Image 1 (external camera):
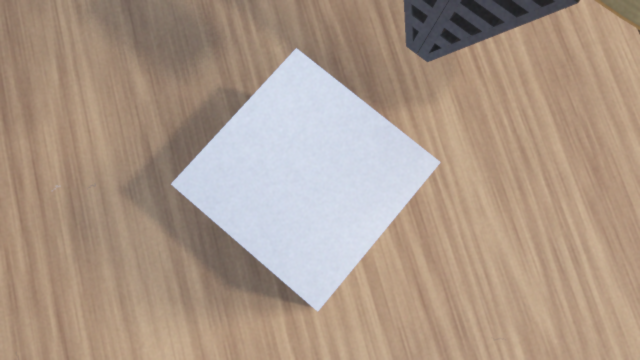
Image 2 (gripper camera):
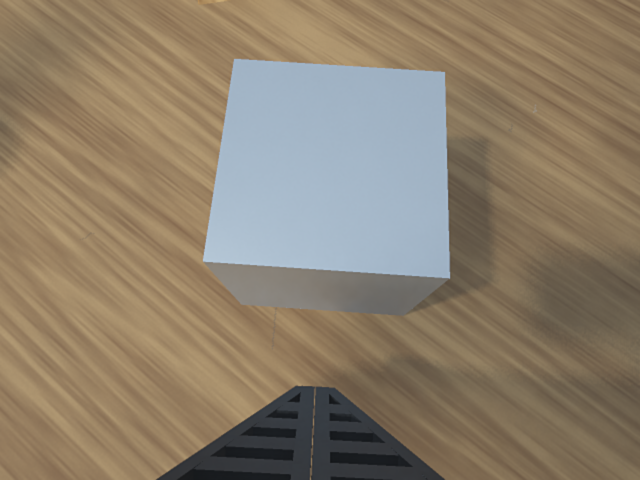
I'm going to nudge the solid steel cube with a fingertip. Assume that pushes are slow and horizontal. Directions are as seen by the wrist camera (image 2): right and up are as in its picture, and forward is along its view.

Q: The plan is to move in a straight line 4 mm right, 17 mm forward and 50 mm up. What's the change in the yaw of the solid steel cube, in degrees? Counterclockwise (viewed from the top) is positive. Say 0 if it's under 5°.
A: 0

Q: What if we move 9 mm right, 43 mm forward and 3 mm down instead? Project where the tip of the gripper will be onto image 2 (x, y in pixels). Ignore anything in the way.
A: [342, 373]

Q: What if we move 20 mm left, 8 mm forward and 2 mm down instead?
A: [236, 411]
